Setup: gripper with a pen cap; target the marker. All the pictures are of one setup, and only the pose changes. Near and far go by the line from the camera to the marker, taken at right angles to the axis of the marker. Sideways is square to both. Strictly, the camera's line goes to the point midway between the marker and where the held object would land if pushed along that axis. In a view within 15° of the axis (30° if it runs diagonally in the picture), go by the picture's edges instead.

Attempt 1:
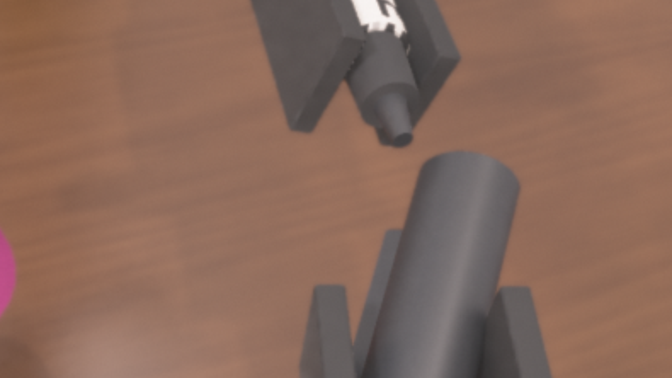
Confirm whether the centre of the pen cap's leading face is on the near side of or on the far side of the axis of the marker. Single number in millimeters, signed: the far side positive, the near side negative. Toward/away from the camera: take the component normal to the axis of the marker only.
+10
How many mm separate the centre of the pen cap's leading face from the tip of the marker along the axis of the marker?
3 mm

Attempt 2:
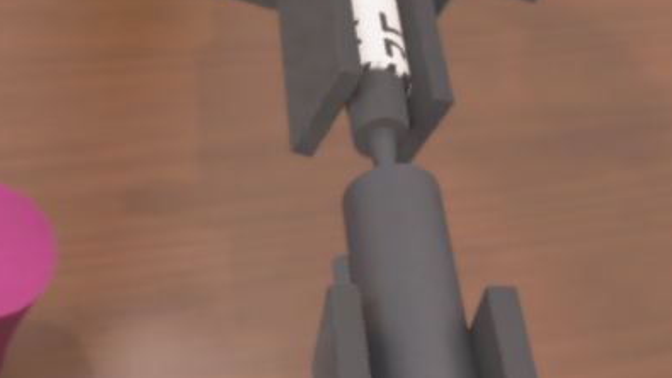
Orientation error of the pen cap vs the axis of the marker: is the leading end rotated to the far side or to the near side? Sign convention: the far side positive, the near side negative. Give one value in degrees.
0.0
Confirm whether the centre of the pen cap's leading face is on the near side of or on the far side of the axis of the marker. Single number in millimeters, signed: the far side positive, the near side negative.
0
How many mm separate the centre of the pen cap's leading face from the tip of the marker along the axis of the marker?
5 mm

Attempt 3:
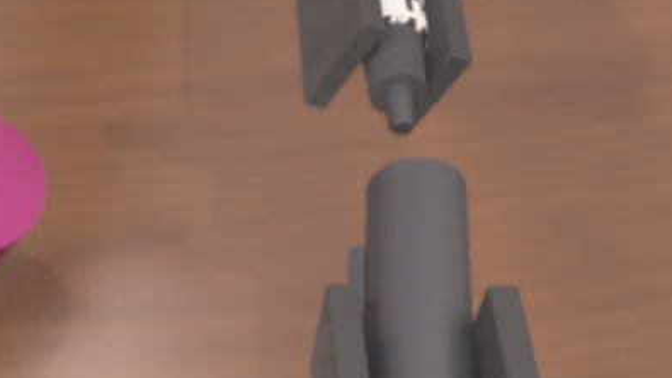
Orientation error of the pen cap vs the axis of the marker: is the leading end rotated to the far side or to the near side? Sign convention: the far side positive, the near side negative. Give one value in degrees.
+1.7
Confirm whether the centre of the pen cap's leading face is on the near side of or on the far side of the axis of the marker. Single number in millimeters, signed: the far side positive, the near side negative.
+2
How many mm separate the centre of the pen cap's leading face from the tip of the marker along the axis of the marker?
10 mm
